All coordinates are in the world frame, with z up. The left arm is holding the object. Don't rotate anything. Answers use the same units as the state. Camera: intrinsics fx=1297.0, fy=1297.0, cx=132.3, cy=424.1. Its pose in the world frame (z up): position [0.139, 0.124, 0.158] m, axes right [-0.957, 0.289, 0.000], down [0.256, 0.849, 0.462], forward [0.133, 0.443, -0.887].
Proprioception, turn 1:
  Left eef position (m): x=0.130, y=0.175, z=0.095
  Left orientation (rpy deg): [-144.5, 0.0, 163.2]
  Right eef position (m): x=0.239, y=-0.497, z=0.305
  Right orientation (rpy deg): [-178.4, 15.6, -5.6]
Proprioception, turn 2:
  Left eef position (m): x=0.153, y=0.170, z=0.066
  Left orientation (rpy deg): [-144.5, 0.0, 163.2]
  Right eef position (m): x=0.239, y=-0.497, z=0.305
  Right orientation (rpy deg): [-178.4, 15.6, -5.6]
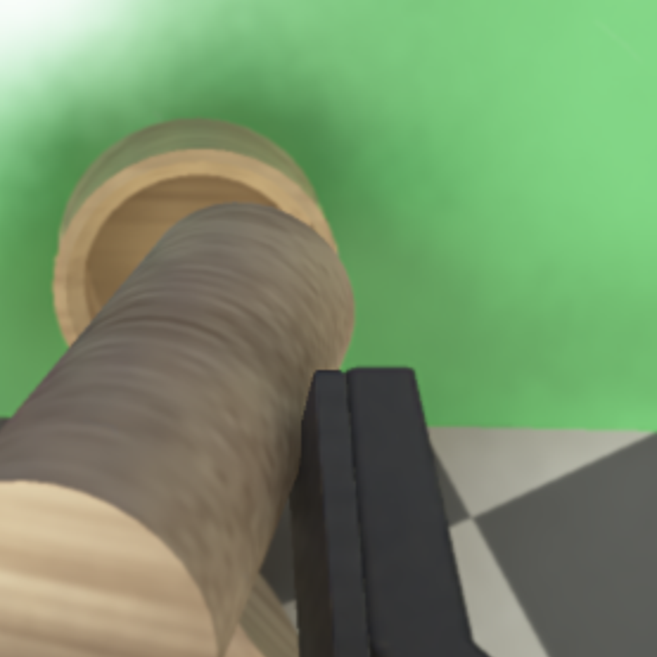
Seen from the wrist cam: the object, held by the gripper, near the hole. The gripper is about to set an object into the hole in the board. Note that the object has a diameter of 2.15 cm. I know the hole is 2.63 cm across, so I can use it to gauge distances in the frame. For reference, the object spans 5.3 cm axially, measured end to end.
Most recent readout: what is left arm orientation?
[-144.5, 0.0, 163.2]

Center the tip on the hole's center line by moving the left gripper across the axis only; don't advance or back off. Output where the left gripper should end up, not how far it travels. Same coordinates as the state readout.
x=0.158, y=0.175, z=0.066

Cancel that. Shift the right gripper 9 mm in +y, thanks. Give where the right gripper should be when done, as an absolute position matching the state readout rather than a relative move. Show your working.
Now at x=0.239, y=-0.497, z=0.305
Move by x=0.000, y=0.009, z=0.000
x: 0.239 + 0.000 = 0.239
y: -0.497 + 0.009 = -0.488
z: 0.305 + 0.000 = 0.305
Answer: x=0.239, y=-0.488, z=0.305
